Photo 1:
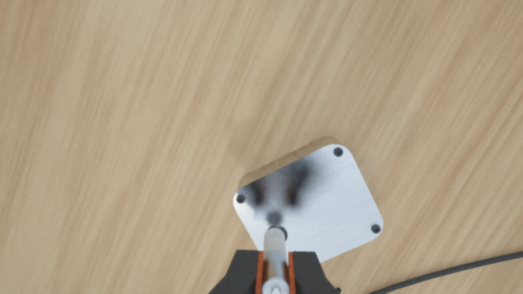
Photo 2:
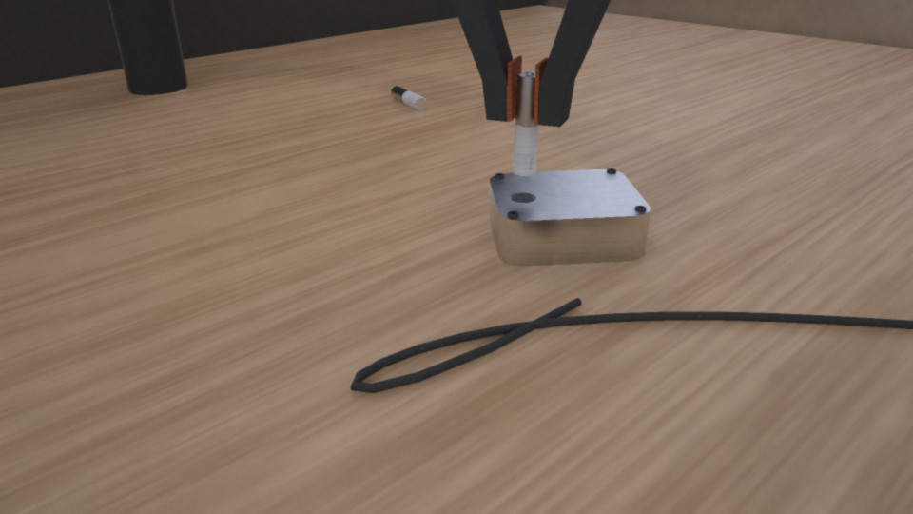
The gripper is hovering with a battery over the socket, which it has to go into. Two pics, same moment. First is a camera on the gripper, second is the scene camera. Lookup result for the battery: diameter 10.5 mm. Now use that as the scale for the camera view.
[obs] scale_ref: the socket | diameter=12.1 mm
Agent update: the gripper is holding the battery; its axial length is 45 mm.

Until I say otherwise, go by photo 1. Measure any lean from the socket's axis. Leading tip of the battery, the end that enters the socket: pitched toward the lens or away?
Away
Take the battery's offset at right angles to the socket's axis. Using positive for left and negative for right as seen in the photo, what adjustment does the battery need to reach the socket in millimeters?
-1.3 mm
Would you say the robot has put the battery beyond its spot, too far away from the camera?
No
